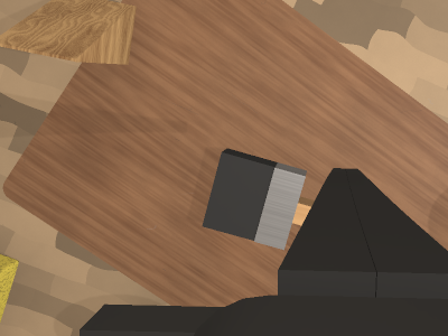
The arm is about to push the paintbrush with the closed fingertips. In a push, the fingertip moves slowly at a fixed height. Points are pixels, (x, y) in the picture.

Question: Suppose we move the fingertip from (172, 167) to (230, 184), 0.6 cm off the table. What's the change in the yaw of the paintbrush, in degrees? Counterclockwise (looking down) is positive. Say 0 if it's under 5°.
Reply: 0
